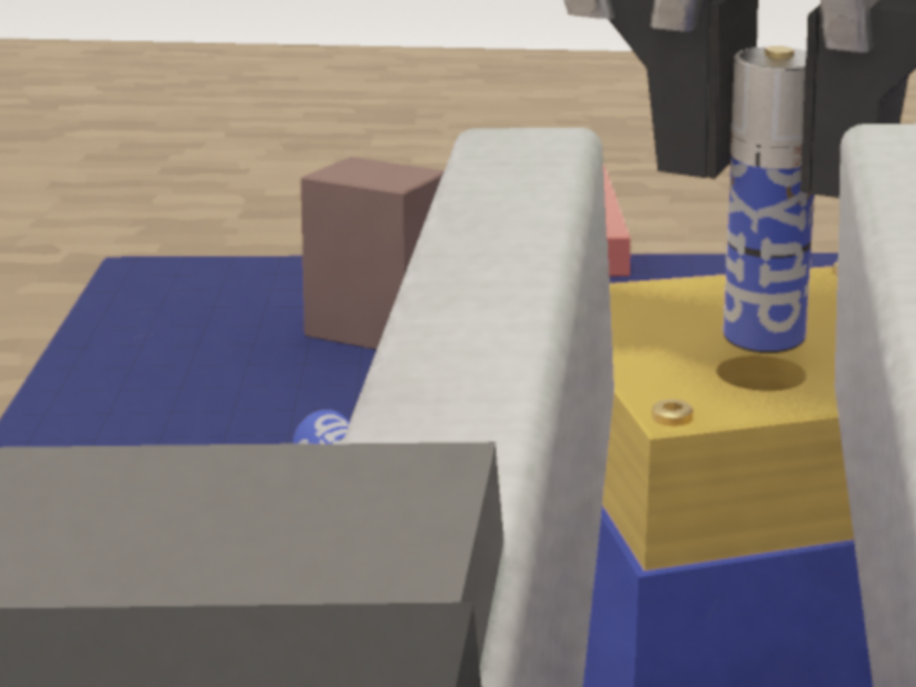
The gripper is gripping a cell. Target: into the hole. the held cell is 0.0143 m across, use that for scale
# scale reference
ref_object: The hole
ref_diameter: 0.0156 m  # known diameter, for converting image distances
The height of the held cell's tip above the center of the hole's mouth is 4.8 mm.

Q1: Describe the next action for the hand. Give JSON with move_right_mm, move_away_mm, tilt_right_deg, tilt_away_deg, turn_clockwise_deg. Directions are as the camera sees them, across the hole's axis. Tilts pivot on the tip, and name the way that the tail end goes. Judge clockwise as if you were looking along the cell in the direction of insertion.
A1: {"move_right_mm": -0.1, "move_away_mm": -4.7, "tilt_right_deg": 1, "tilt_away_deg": 4, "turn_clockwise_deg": 0}
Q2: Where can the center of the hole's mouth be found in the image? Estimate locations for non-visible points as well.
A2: (761, 372)
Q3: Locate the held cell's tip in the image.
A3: (764, 336)
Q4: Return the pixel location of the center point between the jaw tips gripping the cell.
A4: (776, 166)
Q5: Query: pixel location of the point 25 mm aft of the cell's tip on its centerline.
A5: (771, 201)
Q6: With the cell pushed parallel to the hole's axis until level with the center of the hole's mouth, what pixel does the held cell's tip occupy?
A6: (762, 362)
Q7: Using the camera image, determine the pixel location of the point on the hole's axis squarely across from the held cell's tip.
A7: (763, 346)
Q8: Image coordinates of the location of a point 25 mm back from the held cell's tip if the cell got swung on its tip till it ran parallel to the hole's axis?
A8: (773, 198)
